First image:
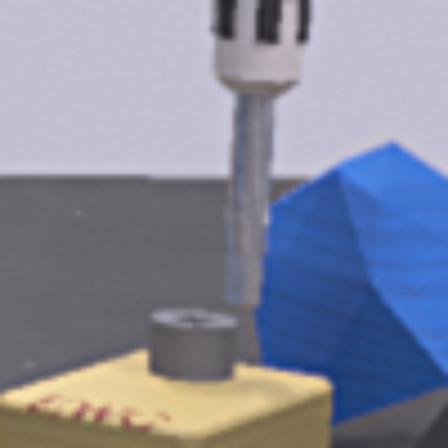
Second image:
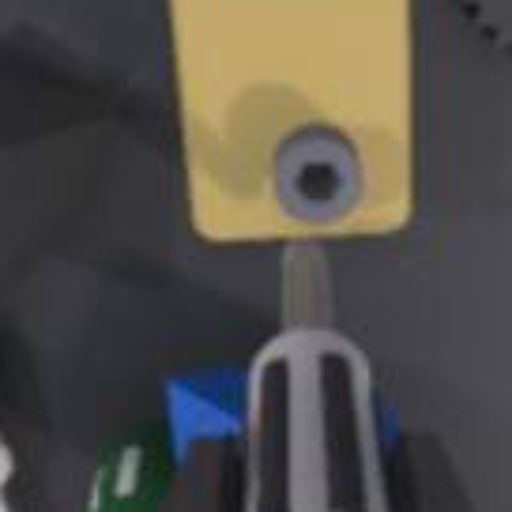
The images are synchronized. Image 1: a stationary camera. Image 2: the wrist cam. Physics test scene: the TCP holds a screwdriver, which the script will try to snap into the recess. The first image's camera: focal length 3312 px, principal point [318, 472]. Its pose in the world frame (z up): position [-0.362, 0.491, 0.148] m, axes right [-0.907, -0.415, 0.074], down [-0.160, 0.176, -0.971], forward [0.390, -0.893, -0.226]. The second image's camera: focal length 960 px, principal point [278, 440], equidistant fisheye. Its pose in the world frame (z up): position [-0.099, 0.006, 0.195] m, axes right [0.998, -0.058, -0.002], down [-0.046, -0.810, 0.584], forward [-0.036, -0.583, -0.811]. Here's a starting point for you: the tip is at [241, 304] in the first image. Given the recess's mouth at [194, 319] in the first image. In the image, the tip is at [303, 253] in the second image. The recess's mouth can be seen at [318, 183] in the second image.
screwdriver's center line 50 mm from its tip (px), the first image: [259, 39]
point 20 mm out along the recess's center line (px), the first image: [201, 212]
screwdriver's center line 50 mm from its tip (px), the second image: [311, 406]
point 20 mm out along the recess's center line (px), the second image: [323, 227]
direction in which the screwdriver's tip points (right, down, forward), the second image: [0.00, -0.58, 0.81]
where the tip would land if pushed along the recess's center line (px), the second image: [303, 249]
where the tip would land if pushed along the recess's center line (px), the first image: [240, 312]
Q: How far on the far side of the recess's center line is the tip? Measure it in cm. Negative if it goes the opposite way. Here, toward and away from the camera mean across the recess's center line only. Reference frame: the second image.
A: 1.27
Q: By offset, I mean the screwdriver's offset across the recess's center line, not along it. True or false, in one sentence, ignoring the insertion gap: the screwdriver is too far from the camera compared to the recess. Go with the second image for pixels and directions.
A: True, it is too far from the camera.
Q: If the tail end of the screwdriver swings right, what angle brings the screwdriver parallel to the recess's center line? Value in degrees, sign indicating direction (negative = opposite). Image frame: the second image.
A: 0.0
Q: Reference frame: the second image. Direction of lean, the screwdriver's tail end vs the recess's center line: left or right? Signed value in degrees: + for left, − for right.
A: 0.0
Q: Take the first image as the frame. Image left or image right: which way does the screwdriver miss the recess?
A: Image right
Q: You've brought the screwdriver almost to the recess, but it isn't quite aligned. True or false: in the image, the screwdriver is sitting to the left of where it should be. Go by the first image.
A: False
